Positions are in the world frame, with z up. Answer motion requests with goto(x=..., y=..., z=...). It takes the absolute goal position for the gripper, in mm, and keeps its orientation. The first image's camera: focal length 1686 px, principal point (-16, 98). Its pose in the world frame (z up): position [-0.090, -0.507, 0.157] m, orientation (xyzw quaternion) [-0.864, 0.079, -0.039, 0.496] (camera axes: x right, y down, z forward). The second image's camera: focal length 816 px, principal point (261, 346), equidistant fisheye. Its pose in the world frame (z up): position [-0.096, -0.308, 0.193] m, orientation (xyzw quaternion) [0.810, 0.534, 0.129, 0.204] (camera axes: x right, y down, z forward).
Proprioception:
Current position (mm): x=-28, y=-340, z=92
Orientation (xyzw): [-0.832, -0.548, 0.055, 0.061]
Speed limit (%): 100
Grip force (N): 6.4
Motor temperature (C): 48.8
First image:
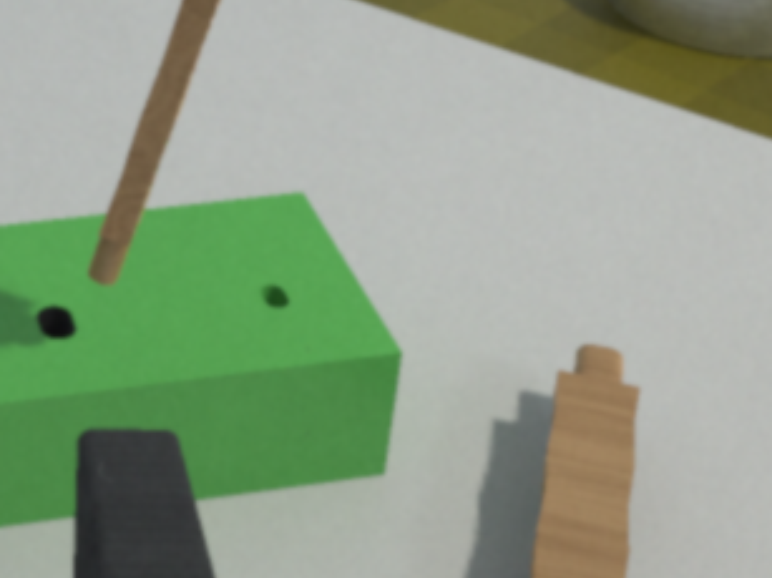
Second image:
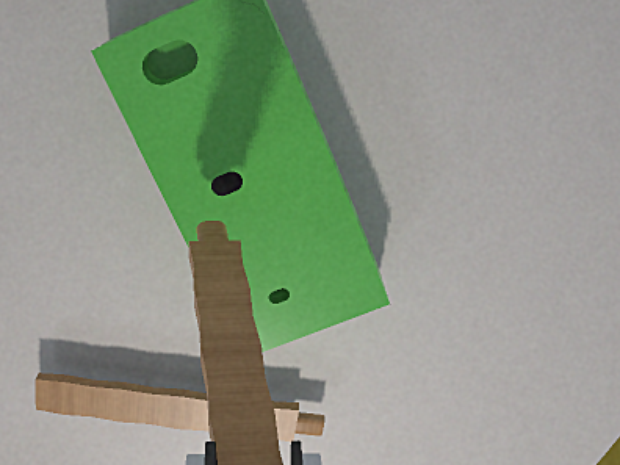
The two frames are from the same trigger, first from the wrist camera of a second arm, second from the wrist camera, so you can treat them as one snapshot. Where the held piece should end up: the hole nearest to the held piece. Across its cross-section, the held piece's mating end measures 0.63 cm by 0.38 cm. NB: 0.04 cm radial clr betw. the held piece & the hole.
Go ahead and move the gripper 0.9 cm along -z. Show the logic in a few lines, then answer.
Now at x=-28, y=-340, z=92
Move by x=0, y=0, z=-9
x: -28 + 0 = -28
y: -340 + 0 = -340
z: 92 - 9 = 83
=> goto(x=-28, y=-340, z=83)

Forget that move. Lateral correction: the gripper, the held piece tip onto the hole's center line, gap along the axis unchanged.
goto(x=-33, y=-335, z=92)
